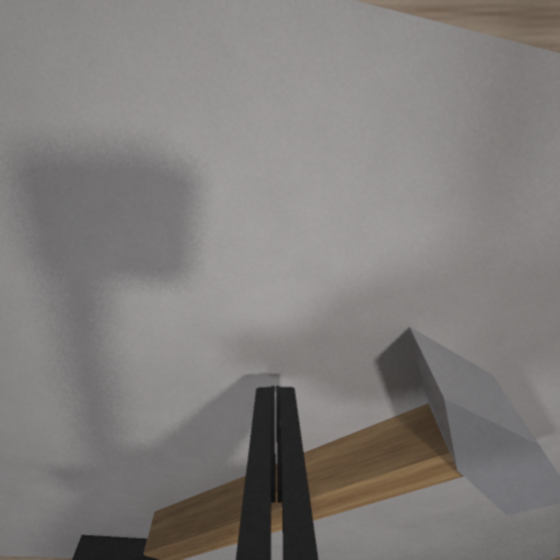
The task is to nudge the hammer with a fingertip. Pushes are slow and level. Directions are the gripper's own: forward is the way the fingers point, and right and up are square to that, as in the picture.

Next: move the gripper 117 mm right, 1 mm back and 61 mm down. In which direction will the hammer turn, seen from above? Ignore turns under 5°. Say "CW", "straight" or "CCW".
CCW
